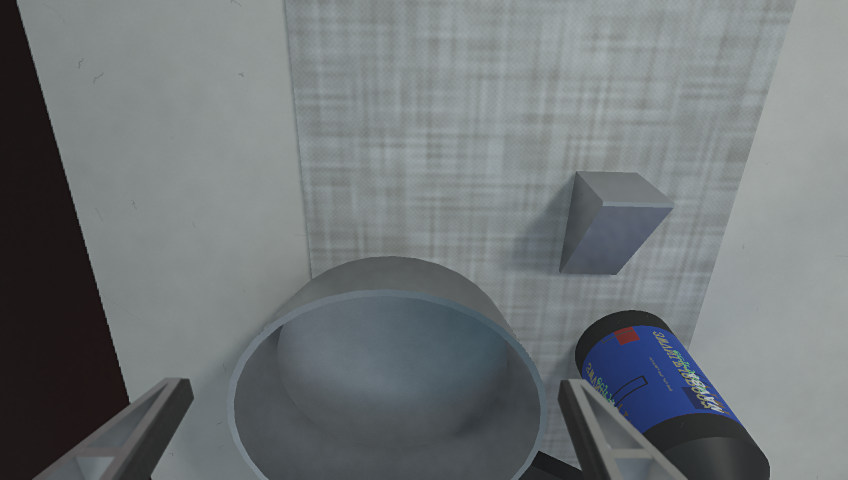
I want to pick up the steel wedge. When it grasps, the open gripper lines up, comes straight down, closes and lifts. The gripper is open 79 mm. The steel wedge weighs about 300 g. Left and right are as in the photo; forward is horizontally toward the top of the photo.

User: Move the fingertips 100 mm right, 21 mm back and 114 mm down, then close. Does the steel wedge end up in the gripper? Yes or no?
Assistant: No
